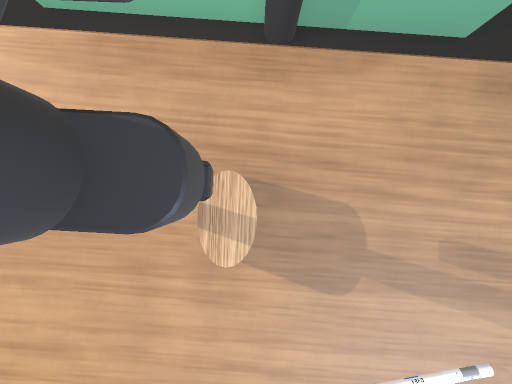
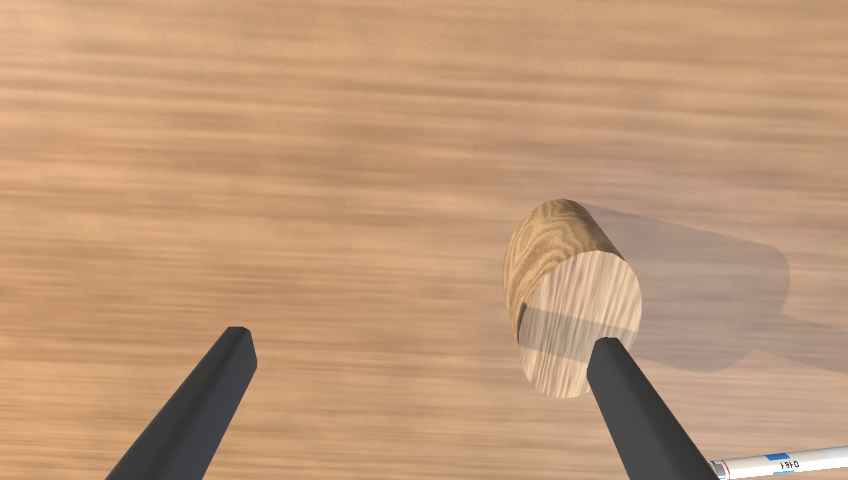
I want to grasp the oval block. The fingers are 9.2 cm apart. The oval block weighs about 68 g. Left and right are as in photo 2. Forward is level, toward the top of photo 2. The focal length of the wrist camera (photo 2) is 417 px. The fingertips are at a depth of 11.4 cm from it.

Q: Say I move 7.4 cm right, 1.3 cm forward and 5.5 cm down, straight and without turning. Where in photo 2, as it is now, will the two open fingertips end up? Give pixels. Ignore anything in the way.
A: (500, 217) and (748, 224)

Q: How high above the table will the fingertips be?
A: 2.8 cm

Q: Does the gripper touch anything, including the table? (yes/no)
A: no
